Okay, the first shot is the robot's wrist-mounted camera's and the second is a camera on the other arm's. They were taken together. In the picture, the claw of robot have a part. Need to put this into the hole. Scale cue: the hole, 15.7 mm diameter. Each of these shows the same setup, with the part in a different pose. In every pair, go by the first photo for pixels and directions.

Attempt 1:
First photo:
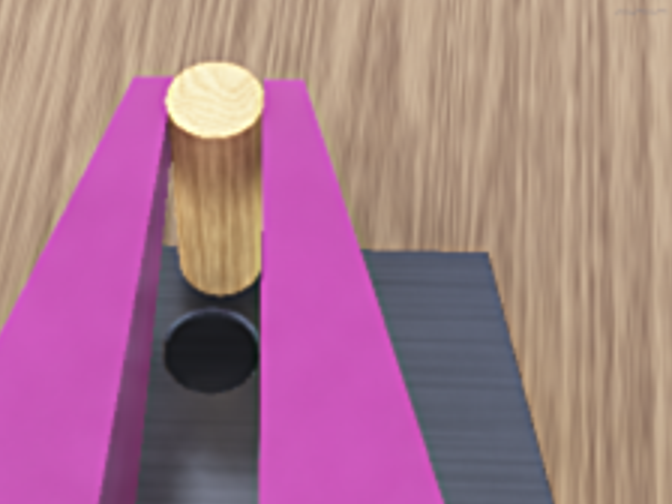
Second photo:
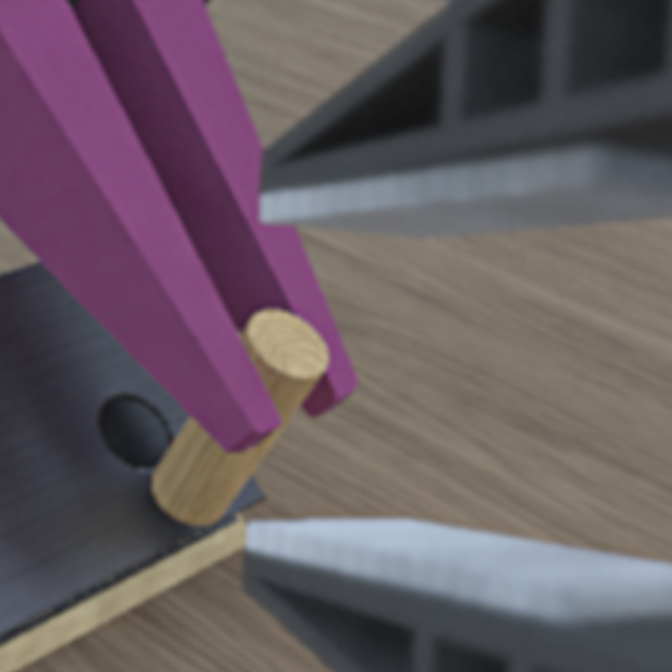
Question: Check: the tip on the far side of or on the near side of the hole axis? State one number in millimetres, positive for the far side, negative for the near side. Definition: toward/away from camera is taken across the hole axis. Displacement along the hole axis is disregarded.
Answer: +16
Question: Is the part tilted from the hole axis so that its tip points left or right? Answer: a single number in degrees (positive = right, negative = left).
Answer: +1.1
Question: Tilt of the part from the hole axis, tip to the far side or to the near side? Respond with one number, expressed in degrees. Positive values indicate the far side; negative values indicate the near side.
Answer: +11.1
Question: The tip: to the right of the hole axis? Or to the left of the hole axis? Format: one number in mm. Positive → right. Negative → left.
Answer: +2
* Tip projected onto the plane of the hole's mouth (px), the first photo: [221, 274]
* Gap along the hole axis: 4 mm

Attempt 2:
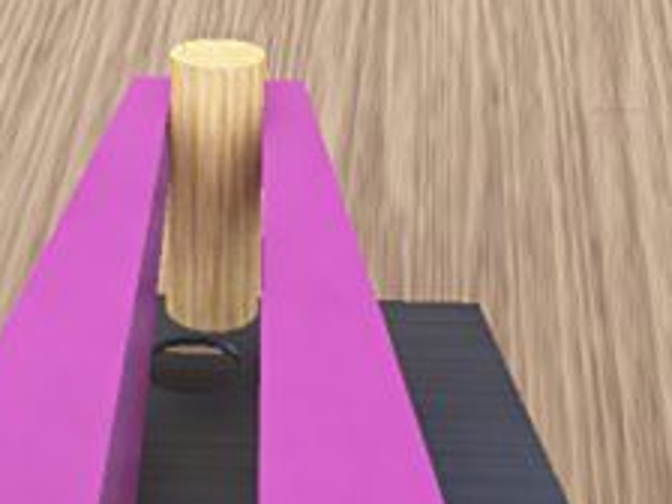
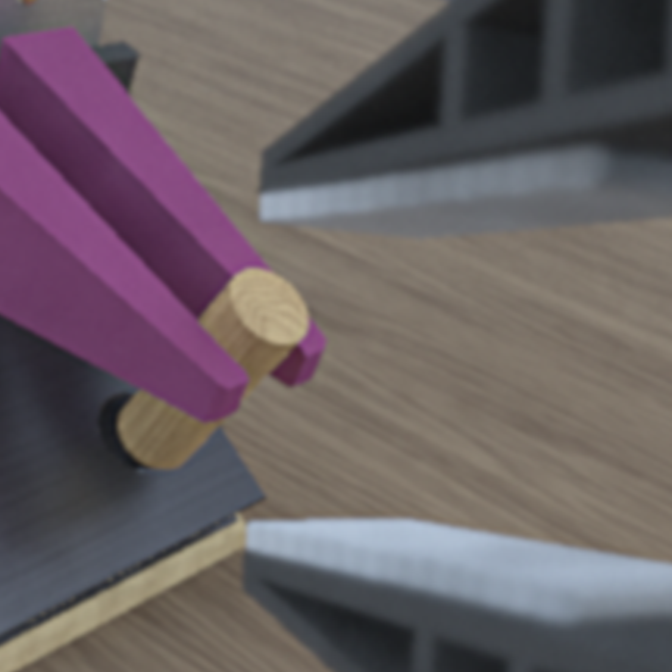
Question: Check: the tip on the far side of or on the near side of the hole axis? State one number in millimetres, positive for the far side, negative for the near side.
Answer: +4
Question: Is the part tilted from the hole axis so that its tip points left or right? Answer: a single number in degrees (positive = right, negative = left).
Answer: -0.7
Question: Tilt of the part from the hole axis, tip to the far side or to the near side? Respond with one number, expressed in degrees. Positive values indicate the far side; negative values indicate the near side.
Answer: +3.0
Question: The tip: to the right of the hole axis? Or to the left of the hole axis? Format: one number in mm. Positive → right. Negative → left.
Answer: +3
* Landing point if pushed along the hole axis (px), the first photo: [212, 350]
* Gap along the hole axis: 7 mm

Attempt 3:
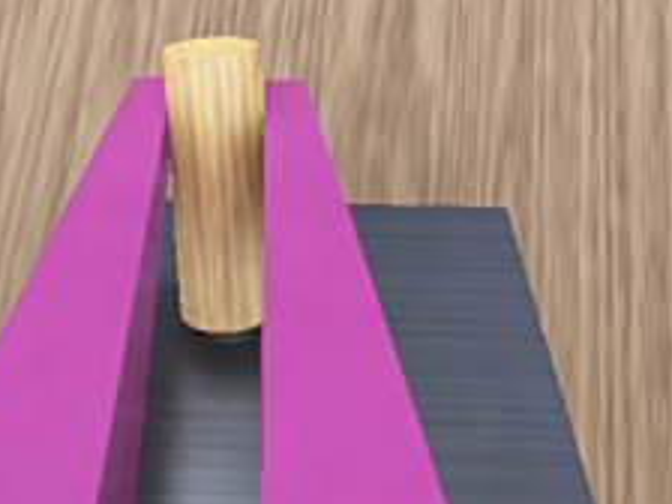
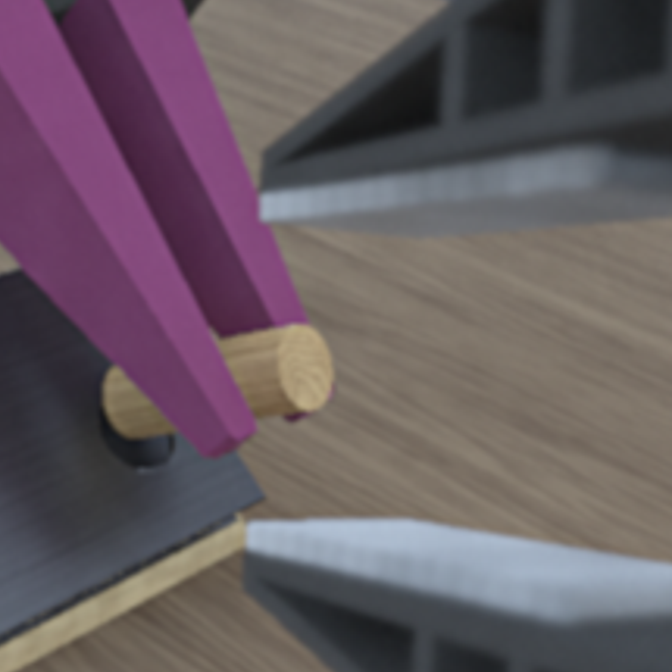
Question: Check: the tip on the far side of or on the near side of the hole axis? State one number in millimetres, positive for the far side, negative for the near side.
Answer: -5
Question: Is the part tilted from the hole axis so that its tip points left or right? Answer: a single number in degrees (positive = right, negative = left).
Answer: +3.6
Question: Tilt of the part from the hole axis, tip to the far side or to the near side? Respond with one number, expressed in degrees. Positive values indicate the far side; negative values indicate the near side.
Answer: -24.0
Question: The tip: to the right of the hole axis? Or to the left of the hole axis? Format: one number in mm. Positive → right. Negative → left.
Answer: 0
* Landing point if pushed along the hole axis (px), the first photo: [228, 326]
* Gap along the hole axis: 4 mm

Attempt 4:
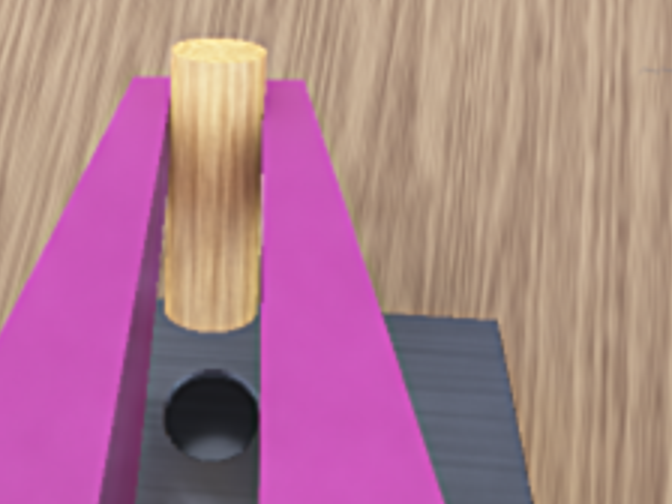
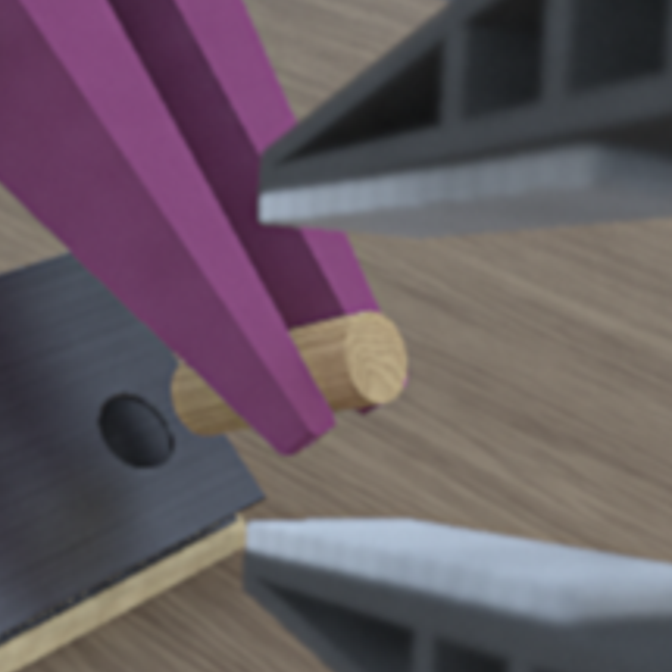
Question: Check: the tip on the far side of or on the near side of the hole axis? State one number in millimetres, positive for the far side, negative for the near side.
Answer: +4
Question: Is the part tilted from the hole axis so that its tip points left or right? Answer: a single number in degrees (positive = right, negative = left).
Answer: -2.8
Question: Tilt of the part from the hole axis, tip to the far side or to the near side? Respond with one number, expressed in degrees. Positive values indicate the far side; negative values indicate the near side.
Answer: -21.2
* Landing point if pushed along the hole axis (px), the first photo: [211, 392]
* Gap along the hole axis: 20 mm

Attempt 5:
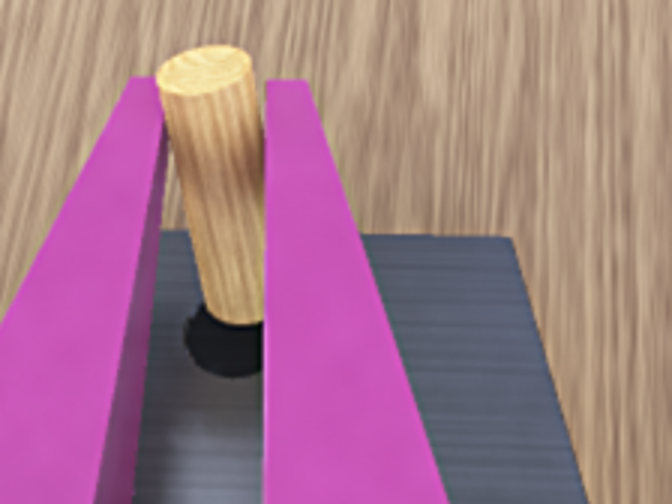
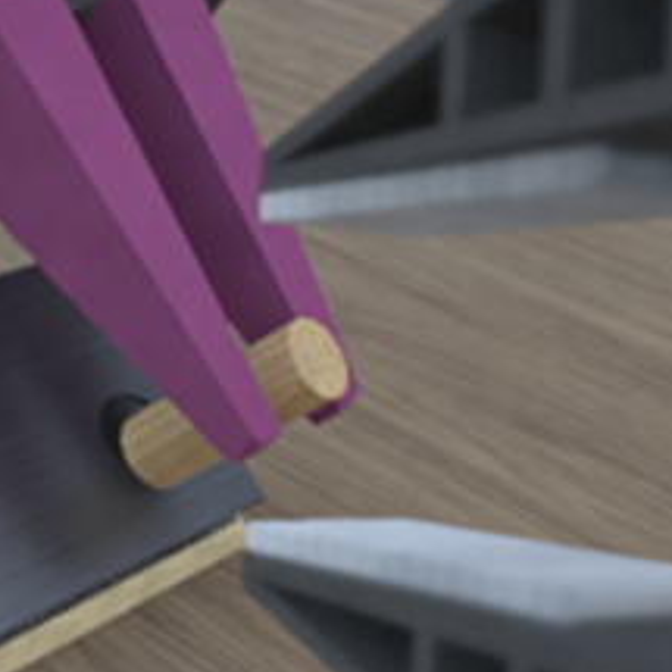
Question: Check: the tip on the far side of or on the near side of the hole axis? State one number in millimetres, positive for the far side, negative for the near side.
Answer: +5
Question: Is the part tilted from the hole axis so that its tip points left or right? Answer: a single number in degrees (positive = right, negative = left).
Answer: +10.0
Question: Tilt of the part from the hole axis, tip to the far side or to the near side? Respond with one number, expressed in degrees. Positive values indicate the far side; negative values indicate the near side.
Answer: -8.7
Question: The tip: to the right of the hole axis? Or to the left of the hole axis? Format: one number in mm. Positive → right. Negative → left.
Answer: +3
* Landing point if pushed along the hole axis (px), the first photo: [248, 306]
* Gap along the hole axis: 3 mm
